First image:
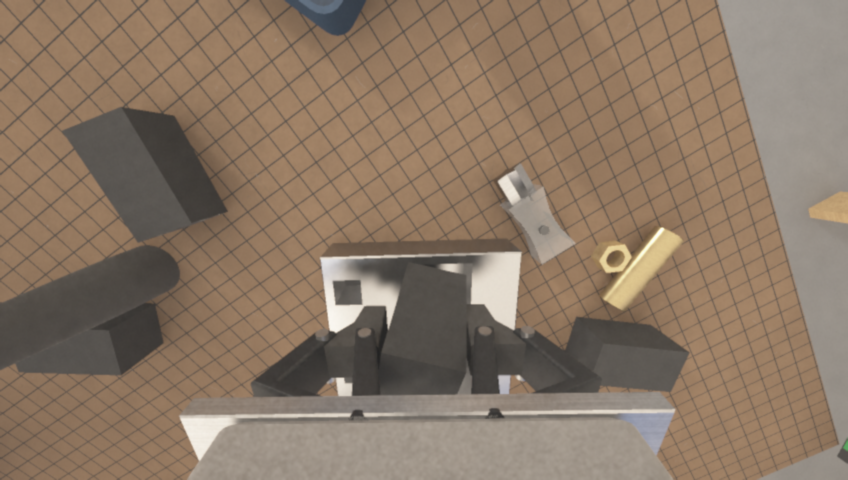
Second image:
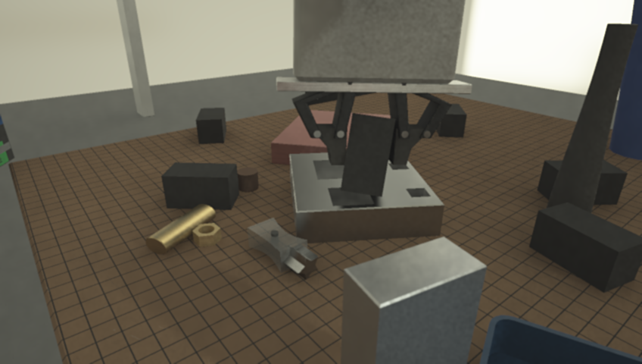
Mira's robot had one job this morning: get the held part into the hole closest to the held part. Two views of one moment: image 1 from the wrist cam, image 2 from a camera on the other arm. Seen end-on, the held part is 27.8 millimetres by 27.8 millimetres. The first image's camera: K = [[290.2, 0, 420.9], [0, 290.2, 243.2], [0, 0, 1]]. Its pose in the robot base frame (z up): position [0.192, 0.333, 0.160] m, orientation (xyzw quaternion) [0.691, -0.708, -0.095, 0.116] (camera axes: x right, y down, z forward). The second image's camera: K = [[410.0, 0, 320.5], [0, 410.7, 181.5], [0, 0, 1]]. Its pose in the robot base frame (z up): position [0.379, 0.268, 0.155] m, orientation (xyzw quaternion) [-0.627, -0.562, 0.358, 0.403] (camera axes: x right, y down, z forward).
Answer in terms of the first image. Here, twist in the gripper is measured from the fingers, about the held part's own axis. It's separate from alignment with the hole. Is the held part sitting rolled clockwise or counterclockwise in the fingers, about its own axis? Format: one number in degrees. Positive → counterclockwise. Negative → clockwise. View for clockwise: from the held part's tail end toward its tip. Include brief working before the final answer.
Across its tip, its midline runs from [404, 284] to [459, 296]
Square in the fingers, that would run from [403, 288] to [460, 292]
So it's rolled about 11° clockwise
=> -11
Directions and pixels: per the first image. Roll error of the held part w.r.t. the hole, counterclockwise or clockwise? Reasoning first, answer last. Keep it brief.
Across its tip, its midline runs from [404, 284] to [459, 296]
Matched to the hole, that would run from [403, 288] to [460, 292]
So it's rolled about 12° clockwise
=> Clockwise
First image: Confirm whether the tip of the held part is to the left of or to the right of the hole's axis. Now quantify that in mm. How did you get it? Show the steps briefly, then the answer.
Tip at [431, 290], hole at [444, 289]
Gap along the axis ≈ 5.4 mm
Pushed straight in, it lands at [430, 285]
Its miss has a component of 12.4 px left
Scale that way ≈ 1.95 px/mm
Offset = 12.4 / 1.95 = 6.4 mm
=> Left, 6.4 mm
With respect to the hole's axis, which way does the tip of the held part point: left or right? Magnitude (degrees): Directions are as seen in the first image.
Right, 12 degrees
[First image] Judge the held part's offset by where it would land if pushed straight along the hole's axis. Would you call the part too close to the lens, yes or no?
Yes
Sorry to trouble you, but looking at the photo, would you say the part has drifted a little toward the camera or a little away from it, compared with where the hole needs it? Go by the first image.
toward
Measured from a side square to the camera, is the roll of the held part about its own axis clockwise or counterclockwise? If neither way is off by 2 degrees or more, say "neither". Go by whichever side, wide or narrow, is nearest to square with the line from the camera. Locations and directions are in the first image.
Clockwise
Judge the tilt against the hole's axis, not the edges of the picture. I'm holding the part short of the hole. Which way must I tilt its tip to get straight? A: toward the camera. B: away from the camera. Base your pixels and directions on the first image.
B
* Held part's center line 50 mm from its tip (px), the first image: [417, 384]
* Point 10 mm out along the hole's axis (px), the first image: [446, 299]
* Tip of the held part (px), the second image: [360, 189]
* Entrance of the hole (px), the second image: [350, 195]
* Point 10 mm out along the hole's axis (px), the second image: [350, 182]
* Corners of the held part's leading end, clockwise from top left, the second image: [341, 183], [379, 189], [382, 196], [340, 190]
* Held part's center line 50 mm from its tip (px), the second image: [372, 117]
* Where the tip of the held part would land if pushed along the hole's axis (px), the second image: [360, 196]
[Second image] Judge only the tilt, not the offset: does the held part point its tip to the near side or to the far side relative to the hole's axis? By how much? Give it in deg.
Near side, 15 degrees
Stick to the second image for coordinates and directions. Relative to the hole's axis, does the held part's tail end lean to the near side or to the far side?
Far side
